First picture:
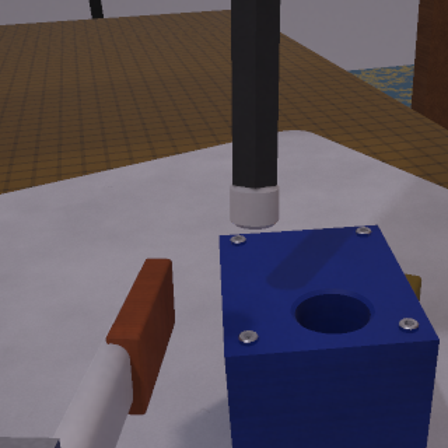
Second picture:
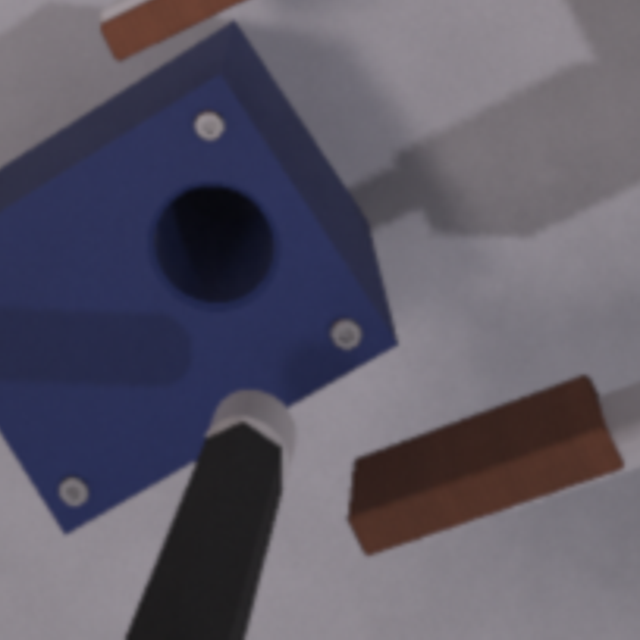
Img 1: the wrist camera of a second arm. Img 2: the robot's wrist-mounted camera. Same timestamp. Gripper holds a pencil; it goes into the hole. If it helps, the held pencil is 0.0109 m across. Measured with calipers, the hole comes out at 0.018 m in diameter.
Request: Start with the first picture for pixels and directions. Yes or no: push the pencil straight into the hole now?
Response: No. Tilt the pencil's tail end 3° left and 8° towards the camera, pivoting on its leading end. Shift the pencil 17.6 mm right. Then push it straight in.

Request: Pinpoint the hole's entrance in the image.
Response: [332, 310]

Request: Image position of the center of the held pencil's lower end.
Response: [254, 223]

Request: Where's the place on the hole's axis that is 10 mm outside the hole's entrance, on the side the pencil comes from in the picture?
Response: [333, 273]

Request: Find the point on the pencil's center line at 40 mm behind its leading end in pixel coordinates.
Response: [255, 29]

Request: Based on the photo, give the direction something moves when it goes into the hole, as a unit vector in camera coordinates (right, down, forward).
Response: [0.03, 0.86, 0.52]

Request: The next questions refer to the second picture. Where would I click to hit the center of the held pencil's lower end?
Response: [256, 427]

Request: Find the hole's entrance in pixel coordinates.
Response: [213, 246]

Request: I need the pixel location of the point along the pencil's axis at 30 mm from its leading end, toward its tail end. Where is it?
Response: [211, 563]

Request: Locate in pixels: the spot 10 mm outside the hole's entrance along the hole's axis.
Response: [209, 269]

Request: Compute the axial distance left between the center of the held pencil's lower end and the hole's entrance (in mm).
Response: 22.3 mm

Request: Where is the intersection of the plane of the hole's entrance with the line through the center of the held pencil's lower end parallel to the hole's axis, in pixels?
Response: [258, 356]

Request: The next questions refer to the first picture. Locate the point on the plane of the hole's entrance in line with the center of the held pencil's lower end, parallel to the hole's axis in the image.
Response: [258, 308]
